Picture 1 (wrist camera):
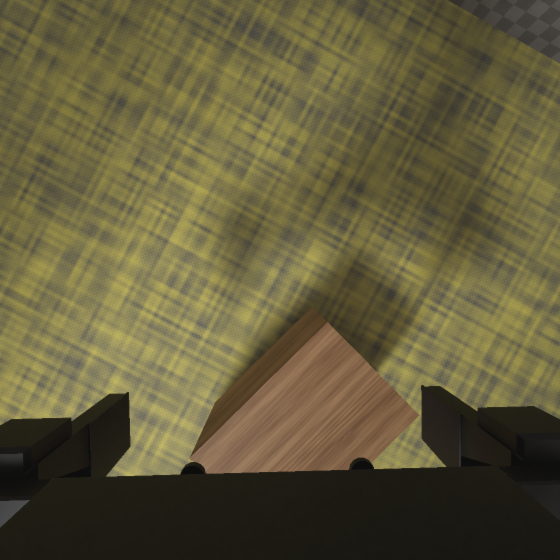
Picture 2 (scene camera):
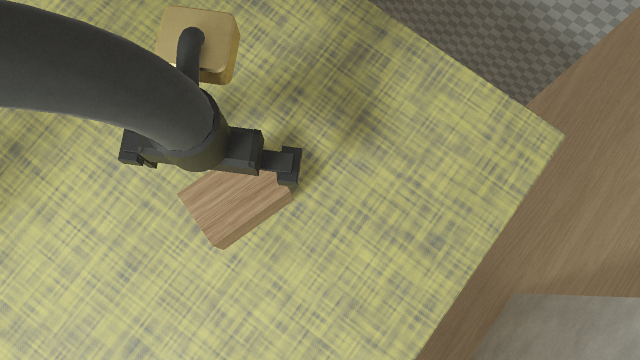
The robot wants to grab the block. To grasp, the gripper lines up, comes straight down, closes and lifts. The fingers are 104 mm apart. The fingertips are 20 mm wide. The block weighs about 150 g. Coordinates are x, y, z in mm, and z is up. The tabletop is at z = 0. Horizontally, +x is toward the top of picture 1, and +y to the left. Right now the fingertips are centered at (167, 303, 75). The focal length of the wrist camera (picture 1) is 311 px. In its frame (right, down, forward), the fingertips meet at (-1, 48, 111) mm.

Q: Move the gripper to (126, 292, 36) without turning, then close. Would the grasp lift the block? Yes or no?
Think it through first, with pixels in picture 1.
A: Open fingertips: (192, 465) and (405, 459)
Their height above the table: 36 mm
Way in: clear.
The fingers overlap it by 20 mm from their tips.
They meet a corner or a slope.
That's too steep for friction to hold.
Answer: No
